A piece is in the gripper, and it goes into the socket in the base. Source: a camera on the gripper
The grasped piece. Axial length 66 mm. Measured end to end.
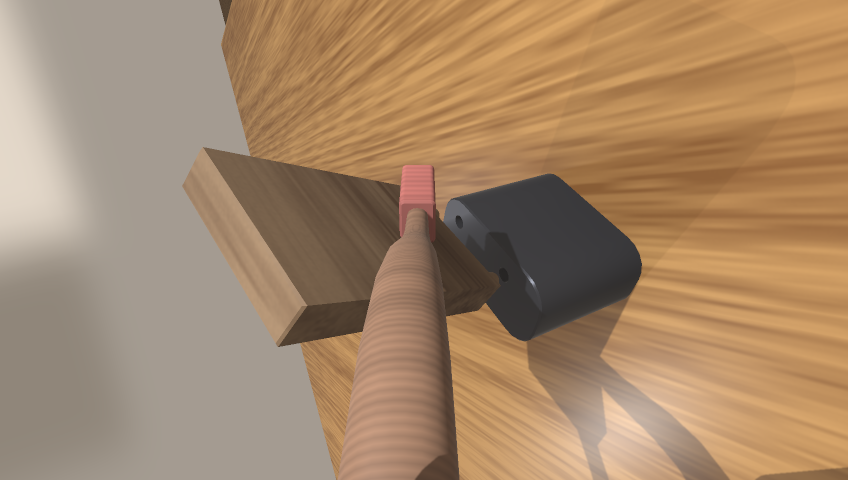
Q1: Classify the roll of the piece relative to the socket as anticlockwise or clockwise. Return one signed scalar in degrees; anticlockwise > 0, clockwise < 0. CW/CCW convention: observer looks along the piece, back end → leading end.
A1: -5

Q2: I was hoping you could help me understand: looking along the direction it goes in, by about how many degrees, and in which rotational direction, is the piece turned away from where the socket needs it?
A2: 5° clockwise

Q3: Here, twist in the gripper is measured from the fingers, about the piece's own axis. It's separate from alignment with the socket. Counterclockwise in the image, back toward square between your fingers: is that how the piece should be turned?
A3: Yes

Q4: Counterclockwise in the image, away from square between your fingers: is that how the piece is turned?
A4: No

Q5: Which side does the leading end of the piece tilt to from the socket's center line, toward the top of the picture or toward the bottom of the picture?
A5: Down

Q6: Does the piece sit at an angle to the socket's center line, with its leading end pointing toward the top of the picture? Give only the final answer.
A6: No

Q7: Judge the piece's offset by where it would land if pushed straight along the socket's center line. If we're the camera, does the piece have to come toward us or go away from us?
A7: away from us

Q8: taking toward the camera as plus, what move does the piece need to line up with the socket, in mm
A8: -14.9 mm

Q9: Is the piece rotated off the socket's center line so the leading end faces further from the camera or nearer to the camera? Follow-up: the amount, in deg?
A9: 32° further

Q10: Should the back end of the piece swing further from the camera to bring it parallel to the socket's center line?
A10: Yes

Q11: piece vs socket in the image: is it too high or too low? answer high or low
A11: high

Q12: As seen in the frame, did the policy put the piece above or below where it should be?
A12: Above

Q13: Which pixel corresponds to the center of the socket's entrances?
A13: (480, 247)

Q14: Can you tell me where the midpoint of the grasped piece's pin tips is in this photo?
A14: (462, 246)

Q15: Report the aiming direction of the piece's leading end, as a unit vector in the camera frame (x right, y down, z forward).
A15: [0.57, 0.03, 0.82]

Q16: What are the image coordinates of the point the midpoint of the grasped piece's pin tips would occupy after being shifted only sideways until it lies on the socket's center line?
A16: (439, 260)

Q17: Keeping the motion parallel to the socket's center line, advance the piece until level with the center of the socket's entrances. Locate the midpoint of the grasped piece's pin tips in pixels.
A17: (505, 233)
